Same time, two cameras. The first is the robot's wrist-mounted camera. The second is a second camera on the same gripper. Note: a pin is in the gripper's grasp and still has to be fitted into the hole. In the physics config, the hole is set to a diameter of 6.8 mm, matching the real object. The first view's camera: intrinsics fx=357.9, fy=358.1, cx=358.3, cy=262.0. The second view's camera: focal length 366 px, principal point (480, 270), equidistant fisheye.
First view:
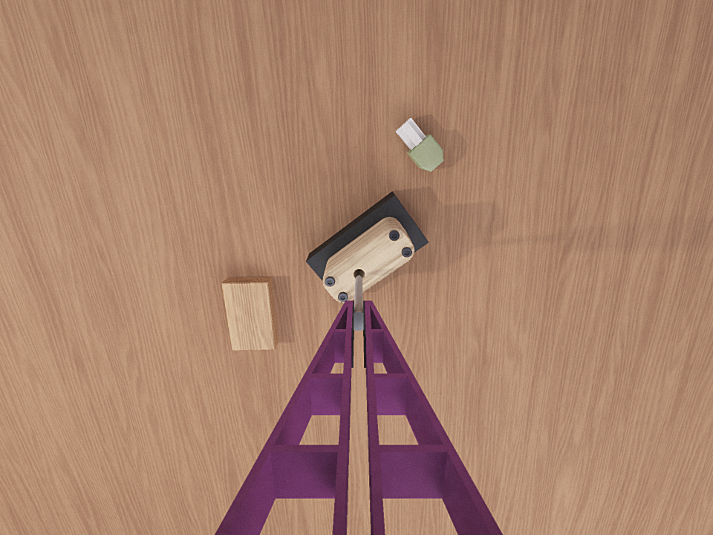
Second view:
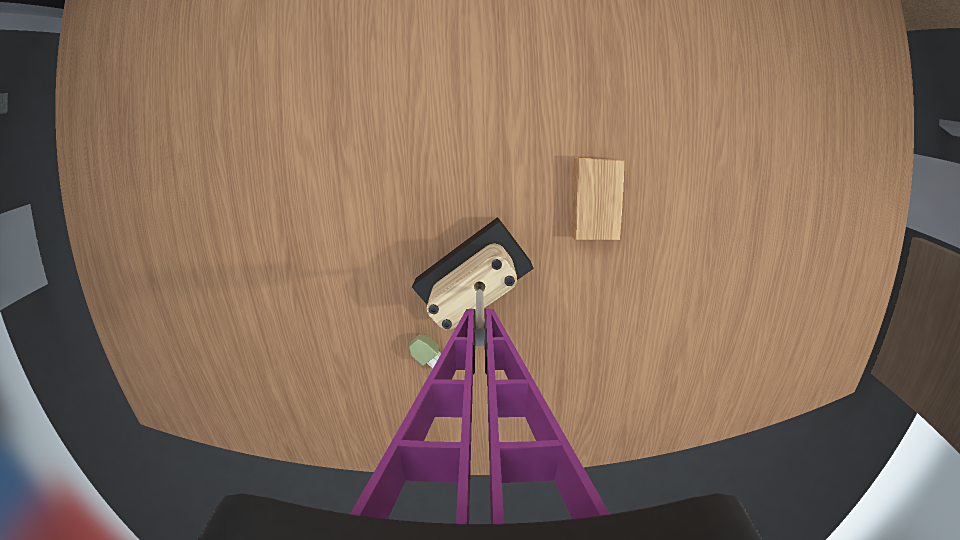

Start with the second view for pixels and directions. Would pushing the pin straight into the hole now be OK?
Yes. It's lined up and straight, so slide it straight in.
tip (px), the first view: (359, 275)
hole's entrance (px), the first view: (359, 274)
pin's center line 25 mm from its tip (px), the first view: (358, 292)
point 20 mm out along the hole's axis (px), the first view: (359, 287)
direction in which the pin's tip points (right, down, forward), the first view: [0.00, -0.33, 0.94]
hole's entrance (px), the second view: (479, 287)
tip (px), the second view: (479, 289)
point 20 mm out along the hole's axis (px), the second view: (479, 301)
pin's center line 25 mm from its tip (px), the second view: (479, 307)
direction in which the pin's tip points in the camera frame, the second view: [0.00, -0.33, 0.94]
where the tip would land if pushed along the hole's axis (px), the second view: (479, 287)
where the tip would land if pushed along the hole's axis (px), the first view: (359, 273)
